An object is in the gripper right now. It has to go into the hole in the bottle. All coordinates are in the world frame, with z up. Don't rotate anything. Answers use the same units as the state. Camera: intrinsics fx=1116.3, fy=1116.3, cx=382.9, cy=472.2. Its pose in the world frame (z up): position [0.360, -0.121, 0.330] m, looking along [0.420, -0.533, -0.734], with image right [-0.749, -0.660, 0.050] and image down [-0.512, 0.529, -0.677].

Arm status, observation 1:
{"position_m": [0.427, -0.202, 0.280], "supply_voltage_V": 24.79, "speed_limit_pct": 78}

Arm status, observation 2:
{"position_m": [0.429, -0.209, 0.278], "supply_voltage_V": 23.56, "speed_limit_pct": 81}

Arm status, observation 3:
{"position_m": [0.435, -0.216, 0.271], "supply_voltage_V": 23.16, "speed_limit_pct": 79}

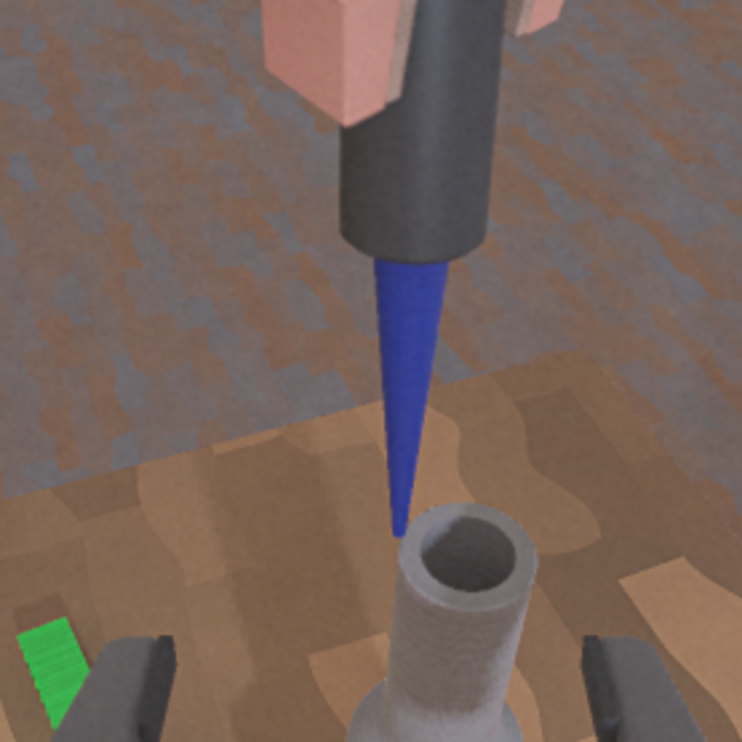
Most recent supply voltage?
23.16 V
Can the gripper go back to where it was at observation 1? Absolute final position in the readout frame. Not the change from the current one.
[0.427, -0.202, 0.280]
